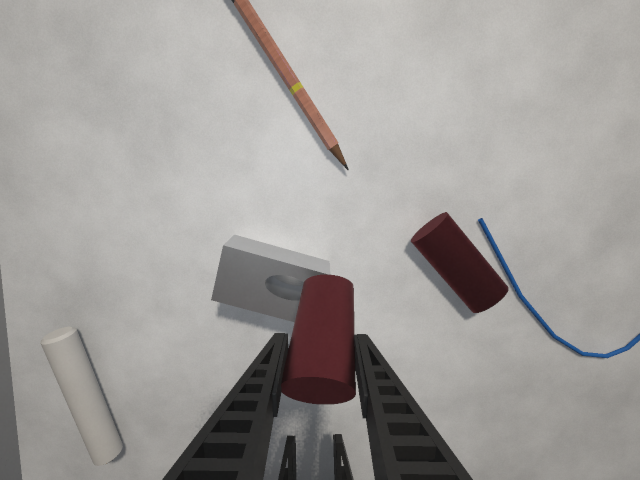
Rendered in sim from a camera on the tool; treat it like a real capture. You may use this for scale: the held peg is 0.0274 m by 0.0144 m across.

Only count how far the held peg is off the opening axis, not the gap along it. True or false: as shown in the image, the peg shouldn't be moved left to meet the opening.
False
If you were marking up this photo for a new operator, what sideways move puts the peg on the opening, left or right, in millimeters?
Left, 22 mm
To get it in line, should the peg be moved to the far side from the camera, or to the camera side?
To the far side from the camera, 9 mm.
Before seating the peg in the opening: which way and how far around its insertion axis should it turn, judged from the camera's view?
clockwise 16°
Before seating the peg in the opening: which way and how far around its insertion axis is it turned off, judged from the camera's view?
counterclockwise 16°
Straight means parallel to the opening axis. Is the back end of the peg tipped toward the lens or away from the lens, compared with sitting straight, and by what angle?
Away from the lens, 11°
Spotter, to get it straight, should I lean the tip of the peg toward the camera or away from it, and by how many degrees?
Away from the camera, 11°
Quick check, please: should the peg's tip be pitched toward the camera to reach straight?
No
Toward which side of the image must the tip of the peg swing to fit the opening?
Left
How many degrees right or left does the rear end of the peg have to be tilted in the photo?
3° right.
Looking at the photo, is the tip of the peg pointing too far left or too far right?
It's pointing too far right.
